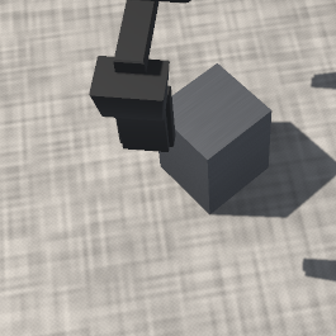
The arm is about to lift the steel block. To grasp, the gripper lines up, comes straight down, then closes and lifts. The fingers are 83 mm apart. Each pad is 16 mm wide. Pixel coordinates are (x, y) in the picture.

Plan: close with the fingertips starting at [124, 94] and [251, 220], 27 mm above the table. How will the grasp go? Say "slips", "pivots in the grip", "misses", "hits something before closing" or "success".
success
